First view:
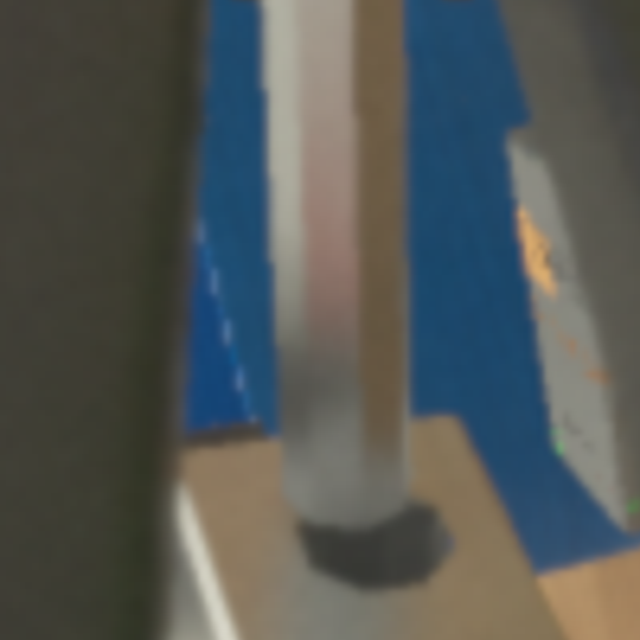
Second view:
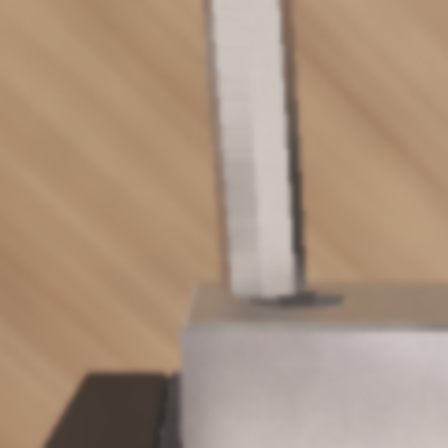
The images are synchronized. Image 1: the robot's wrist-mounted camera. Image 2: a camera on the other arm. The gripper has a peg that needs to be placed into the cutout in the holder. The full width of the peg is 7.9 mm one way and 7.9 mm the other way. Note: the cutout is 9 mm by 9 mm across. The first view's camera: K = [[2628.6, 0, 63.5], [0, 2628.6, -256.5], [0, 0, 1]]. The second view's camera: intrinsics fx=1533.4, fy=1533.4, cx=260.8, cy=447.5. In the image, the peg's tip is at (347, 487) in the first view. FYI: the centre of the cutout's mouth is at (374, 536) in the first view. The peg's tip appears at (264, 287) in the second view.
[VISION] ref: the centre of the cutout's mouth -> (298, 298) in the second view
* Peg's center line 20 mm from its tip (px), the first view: (339, 219)
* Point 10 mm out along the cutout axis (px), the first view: (378, 409)
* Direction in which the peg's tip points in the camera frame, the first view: [0.06, 0.93, 0.37]
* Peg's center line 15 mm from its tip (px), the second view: (255, 135)
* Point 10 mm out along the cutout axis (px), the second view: (298, 198)
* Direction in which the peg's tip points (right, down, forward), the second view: [0.06, 0.94, 0.33]
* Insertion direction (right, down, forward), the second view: [0.00, 0.95, 0.30]
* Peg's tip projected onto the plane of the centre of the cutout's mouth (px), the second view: (264, 300)
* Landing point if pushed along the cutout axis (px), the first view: (346, 503)
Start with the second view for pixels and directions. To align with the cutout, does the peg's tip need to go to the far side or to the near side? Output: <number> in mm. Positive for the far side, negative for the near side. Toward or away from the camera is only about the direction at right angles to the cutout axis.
0.9
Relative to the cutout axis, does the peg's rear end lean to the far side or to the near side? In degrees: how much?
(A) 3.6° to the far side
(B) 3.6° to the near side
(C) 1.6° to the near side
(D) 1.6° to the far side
C
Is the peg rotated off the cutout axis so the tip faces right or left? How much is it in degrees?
3.2° right
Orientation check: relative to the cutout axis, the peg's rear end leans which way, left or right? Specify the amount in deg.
3.2° left
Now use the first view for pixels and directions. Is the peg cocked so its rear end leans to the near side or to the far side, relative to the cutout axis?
Far side
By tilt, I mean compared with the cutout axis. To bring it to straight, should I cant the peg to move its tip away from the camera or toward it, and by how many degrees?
Tip away from the camera, 2.7°
